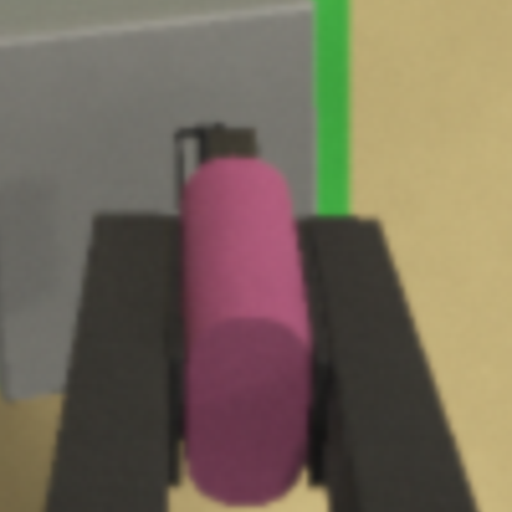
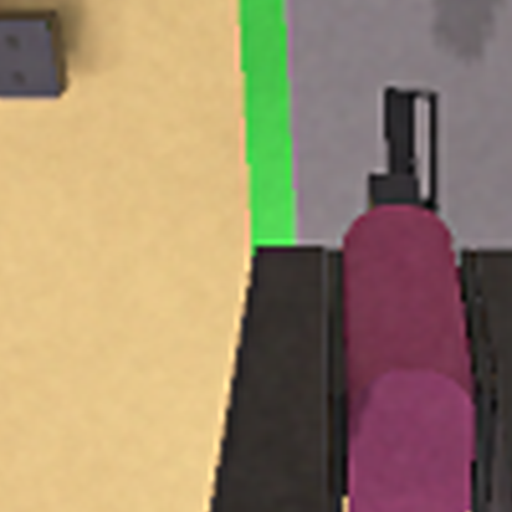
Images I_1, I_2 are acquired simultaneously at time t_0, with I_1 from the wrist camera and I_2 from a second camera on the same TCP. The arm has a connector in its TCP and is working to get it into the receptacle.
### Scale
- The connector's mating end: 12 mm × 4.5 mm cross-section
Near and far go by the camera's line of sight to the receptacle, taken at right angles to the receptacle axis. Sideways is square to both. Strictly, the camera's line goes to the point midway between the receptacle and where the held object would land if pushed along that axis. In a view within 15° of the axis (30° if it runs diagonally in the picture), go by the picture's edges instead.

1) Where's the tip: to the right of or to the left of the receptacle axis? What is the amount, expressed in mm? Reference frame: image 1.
Left, 0.1 mm
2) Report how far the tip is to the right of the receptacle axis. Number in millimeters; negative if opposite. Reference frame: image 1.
-0.1
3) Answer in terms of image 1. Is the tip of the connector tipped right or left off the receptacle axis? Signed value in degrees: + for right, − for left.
14
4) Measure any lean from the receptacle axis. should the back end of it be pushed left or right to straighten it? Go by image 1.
right
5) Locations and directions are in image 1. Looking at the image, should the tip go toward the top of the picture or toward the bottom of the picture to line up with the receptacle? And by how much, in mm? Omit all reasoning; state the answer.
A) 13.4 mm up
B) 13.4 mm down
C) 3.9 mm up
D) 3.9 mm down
D
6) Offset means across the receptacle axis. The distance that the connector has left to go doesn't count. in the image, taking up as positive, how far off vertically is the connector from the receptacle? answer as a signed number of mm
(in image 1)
+3.9 mm
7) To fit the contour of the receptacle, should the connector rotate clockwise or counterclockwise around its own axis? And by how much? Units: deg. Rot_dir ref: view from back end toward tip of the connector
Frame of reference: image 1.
Counterclockwise, 3°
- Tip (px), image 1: [228, 187]
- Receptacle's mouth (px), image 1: [202, 185]
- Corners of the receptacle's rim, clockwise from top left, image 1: [174, 129], [225, 122], [228, 240], [179, 247]
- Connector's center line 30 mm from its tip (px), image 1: [242, 349]
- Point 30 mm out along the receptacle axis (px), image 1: [296, 327]
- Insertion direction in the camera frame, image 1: [-0.23, -0.36, 0.90]
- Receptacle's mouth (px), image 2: [411, 151]
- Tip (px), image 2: [391, 233]
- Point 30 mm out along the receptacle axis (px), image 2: [337, 298]
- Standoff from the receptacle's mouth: 9.6 mm
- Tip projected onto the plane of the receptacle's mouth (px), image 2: [412, 190]
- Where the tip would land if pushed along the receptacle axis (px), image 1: [201, 148]
